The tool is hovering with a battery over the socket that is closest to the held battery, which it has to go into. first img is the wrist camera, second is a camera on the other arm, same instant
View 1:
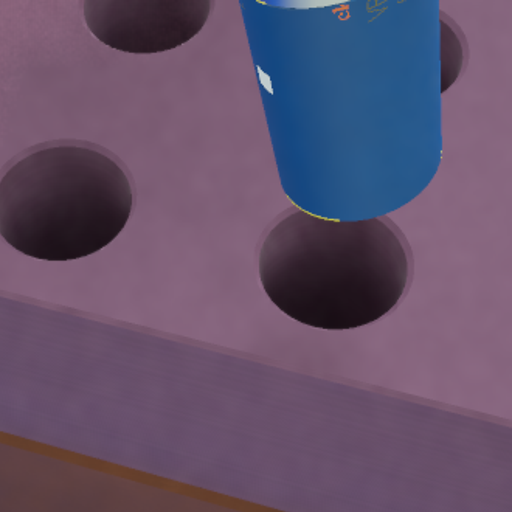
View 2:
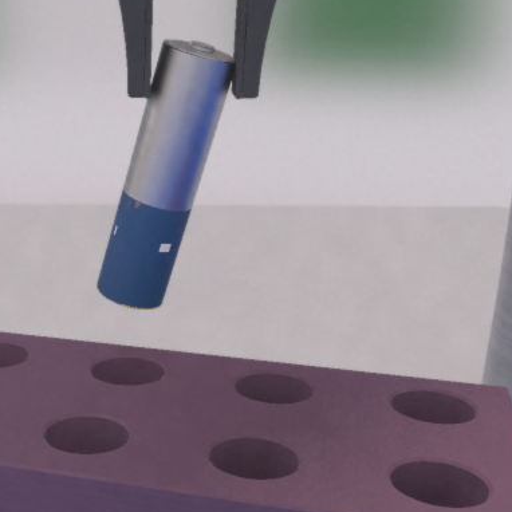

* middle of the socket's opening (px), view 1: (333, 262)
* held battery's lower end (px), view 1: (358, 161)
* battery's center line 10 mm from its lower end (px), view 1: (350, 93)
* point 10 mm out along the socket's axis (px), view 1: (344, 216)
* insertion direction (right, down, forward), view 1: [0.06, 0.38, 0.92]
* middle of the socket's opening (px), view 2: (127, 369)
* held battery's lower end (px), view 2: (129, 294)
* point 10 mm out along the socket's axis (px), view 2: (128, 335)
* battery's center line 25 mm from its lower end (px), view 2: (154, 207)
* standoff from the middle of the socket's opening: 21.3 mm
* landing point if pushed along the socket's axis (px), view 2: (127, 367)
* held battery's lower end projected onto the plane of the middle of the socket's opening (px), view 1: (333, 267)
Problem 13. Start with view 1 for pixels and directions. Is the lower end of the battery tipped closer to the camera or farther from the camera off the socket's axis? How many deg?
1° closer
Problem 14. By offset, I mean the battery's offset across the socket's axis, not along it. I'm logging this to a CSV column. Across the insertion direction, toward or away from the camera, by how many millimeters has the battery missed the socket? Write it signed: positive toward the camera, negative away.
0.9
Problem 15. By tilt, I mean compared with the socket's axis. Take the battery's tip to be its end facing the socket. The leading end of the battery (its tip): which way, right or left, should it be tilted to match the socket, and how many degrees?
Left, 15°
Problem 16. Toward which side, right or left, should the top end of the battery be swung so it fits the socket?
right
